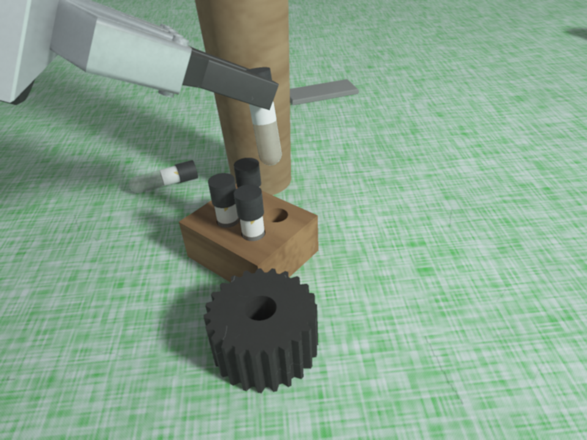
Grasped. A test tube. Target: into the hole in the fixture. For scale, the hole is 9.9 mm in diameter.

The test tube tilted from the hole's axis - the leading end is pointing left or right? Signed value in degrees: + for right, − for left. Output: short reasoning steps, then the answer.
Leading end at [271, 164]
30 mm back along its center line: [258, 87]
If it were straight, that would be at [265, 91]
The difference has a component of 6.5 px left
At about 2.82 px/mm, that's 6.5 / 2.82 = 2.3 mm
Its top leans asin(2.3 / 30) = 4° that way, so its leading end points right
Final answer: +4

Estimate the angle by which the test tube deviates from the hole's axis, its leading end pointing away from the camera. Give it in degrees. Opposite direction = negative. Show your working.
Leading end at [271, 164]
30 mm back along its center line: [258, 87]
If it were straight, that would be at [265, 91]
The difference has a component of 5.8 px farther from the camera
At about 1.12 px/mm, that's 5.8 / 1.12 = 5.2 mm
Its top leans asin(5.2 / 30) = 10° that way, so its leading end points closer to the camera
Final answer: -10

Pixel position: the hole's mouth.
[276, 215]

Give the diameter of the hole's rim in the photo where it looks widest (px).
23 px

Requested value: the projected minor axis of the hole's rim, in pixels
14 px

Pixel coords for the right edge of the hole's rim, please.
[288, 214]

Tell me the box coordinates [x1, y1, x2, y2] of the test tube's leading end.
[266, 162, 277, 166]

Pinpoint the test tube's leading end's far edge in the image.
[271, 162]

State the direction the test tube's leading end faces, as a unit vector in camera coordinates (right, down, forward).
[0.14, 0.87, 0.48]

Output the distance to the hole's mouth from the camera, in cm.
19.8 cm

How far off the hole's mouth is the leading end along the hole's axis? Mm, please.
25.2 mm

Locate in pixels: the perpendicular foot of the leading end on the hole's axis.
[271, 164]

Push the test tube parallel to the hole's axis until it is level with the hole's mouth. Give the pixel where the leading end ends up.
[276, 215]

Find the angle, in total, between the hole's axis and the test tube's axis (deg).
11°
